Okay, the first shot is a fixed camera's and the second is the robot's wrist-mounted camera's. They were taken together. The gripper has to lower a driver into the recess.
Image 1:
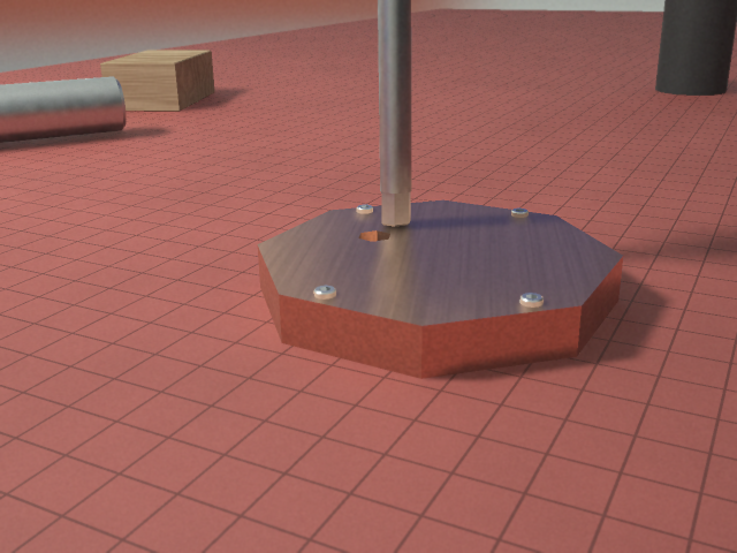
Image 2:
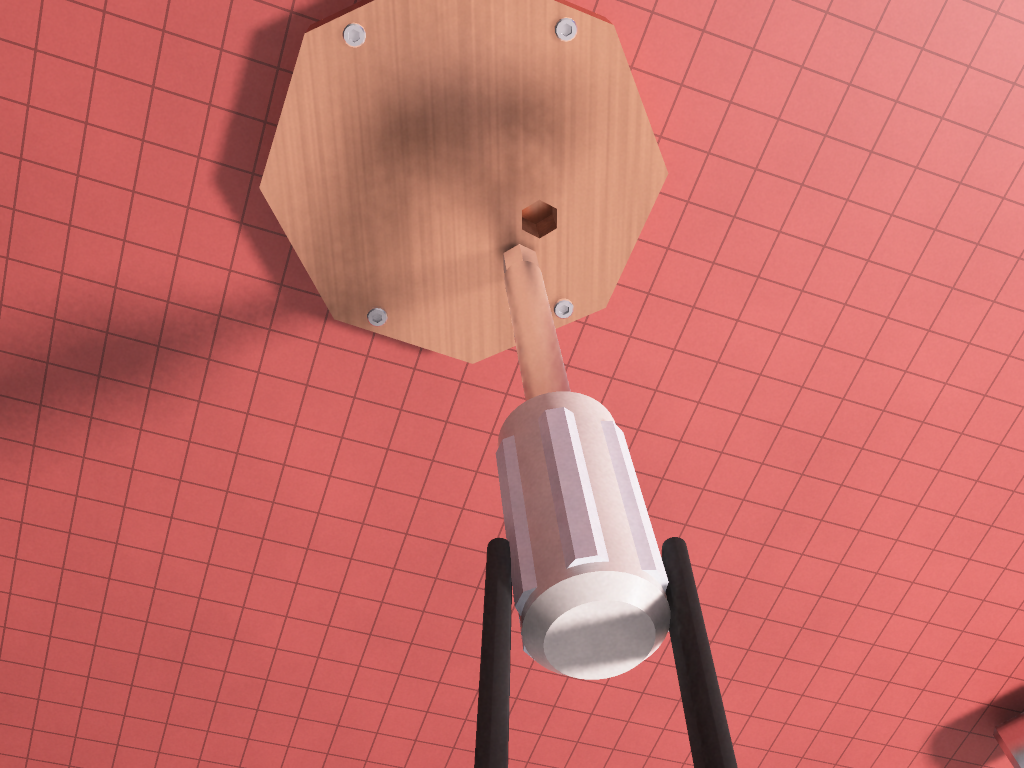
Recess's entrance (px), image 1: (374, 236)
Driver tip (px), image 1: (396, 223)
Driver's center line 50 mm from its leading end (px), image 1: (394, 51)
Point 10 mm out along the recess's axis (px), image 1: (374, 202)
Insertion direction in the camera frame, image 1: [0.02, 0.93, 0.37]
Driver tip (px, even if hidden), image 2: (519, 259)
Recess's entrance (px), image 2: (539, 219)
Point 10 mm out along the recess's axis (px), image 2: (543, 232)
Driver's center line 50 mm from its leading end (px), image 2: (541, 364)
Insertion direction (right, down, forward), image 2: [-0.07, -0.46, 0.89]
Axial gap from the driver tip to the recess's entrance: 1 mm
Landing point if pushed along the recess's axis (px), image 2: (519, 259)
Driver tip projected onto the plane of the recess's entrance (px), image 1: (396, 225)
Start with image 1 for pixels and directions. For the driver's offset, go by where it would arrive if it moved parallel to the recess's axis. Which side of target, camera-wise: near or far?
Far.
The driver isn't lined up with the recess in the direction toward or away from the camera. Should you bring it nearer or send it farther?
Nearer
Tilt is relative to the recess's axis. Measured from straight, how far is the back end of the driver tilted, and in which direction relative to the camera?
6°, away from the camera
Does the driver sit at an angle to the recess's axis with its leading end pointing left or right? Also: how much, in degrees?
0°
